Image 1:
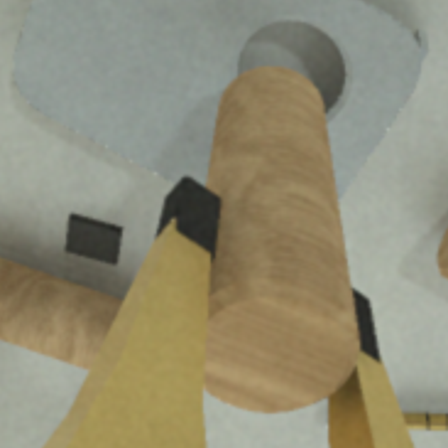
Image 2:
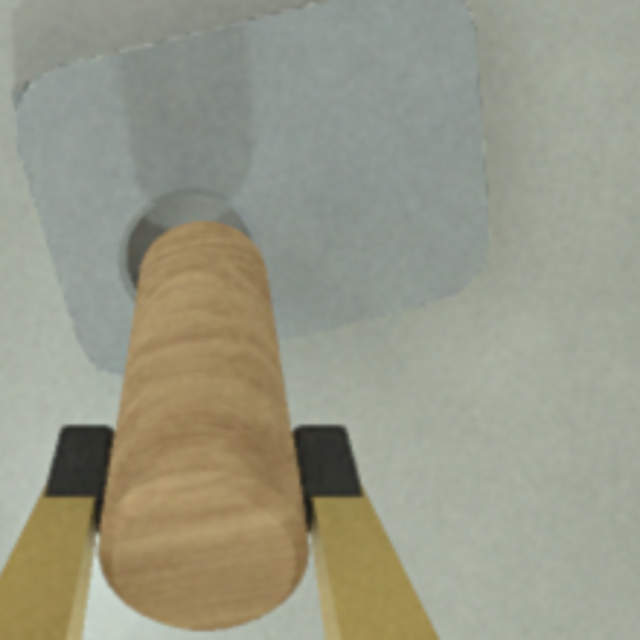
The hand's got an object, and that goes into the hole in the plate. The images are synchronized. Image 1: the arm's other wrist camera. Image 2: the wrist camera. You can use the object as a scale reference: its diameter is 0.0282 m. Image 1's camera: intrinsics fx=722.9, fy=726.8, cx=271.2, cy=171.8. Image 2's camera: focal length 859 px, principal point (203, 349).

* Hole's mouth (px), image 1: (290, 76)
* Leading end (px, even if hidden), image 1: (271, 113)
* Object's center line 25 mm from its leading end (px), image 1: (270, 158)
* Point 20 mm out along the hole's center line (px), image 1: (280, 102)
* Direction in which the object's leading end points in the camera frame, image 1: [0.00, -0.49, 0.87]
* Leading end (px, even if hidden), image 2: (203, 277)
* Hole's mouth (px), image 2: (190, 259)
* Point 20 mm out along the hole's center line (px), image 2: (201, 288)
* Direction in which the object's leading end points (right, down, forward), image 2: [0.00, -0.49, 0.87]
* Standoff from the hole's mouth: 22.0 mm
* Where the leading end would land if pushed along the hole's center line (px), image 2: (191, 245)
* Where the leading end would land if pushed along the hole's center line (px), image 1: (282, 84)
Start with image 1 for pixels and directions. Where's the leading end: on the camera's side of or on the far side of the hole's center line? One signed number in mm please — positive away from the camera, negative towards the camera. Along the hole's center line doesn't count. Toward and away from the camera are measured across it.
3.2
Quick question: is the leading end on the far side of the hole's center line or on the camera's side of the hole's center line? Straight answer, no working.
Far side
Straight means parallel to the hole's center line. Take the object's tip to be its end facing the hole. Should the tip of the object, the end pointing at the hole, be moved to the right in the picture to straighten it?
Yes
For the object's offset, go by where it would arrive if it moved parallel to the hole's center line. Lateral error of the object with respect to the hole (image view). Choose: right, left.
Left
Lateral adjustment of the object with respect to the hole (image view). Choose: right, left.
Right
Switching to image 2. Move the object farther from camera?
Yes
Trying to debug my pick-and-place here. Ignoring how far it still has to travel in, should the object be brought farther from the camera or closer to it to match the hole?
Farther
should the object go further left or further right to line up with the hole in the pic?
further left
